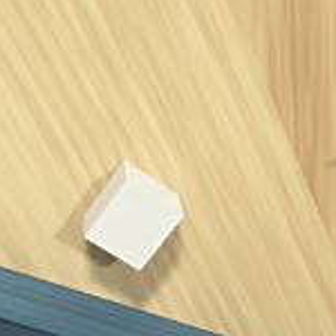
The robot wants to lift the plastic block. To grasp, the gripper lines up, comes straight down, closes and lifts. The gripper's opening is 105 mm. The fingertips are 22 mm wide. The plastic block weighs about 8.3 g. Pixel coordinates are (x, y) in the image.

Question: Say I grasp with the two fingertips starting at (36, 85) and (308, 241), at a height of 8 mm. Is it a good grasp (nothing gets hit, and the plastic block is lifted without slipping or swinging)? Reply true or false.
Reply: false
